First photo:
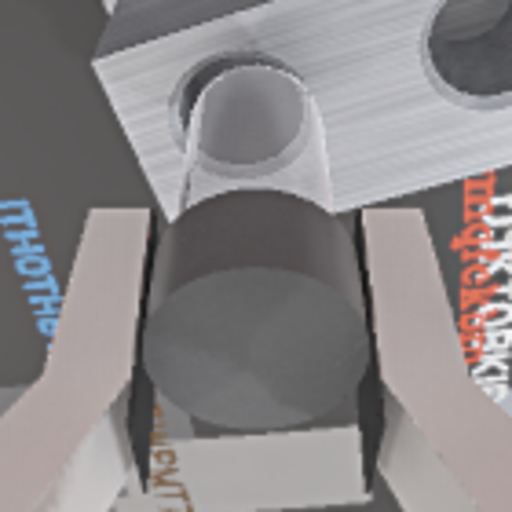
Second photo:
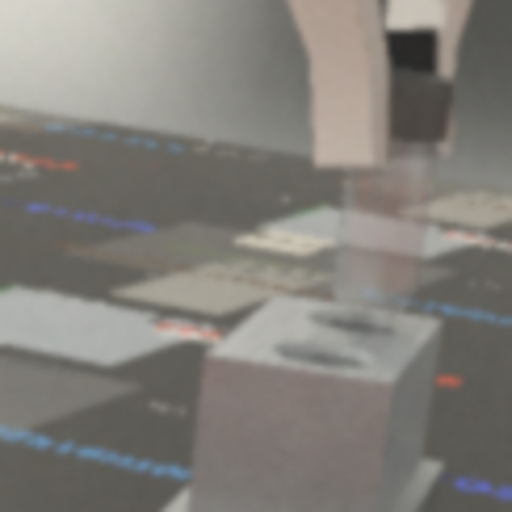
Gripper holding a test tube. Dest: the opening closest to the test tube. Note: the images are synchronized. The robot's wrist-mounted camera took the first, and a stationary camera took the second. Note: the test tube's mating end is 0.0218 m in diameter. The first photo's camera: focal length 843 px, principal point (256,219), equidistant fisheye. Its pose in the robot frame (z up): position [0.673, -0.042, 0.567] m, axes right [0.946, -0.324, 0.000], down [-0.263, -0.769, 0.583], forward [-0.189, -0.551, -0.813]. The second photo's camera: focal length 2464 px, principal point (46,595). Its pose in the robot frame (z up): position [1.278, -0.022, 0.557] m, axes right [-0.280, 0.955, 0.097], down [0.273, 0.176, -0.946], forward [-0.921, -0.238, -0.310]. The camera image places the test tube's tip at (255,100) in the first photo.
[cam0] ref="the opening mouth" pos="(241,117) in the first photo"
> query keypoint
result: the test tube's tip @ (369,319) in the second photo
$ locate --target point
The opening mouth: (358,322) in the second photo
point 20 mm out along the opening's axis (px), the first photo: (239,177)
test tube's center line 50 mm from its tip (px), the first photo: (255,286)
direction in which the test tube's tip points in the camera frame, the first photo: [0.00, -0.58, 0.81]
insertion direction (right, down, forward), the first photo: [0.00, -0.58, 0.81]
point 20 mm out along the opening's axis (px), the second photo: (368,245)
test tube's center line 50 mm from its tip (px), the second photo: (396,124)
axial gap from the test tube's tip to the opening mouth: 2 mm
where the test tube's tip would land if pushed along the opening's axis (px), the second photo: (368,326)
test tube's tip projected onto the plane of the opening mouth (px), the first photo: (255,95)

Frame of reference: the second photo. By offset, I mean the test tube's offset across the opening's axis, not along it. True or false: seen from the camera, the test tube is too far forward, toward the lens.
True

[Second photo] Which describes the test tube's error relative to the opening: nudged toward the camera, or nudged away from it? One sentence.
It's nudged toward the camera.

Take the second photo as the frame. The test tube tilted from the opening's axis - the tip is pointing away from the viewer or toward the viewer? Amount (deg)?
0°

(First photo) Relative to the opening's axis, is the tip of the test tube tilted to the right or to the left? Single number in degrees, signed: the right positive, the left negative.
0

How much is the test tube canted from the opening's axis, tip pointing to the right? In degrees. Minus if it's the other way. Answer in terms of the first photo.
0

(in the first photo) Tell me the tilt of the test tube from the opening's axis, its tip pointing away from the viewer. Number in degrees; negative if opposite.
0
